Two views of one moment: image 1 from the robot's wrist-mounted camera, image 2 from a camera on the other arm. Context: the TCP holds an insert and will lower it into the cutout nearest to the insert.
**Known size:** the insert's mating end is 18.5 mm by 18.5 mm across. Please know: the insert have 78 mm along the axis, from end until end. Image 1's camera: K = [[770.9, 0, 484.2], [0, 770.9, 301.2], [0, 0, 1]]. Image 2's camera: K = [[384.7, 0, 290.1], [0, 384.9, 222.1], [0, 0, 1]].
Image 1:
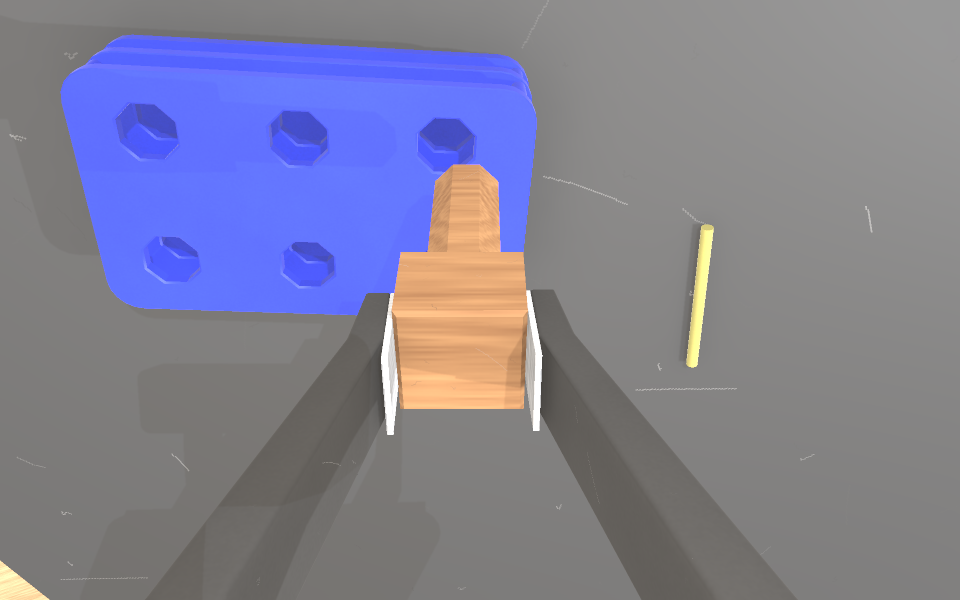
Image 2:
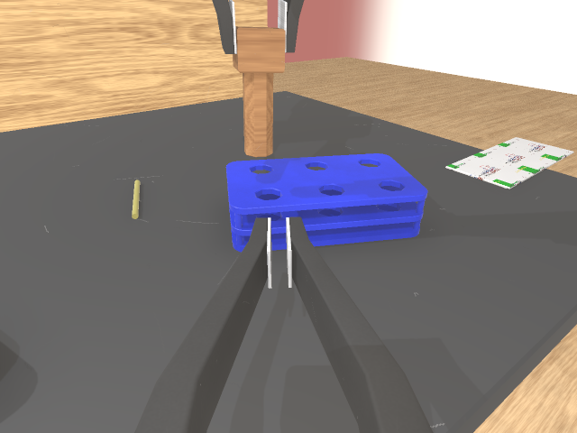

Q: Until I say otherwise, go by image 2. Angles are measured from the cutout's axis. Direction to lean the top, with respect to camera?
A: Toward the camera.
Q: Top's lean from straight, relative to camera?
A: 2° away from the camera.
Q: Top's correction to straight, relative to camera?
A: 2° toward the camera.
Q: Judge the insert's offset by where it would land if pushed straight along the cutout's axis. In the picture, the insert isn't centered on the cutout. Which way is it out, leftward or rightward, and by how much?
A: Leftward, 7 mm
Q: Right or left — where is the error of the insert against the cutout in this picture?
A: Left
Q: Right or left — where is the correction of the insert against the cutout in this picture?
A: Right
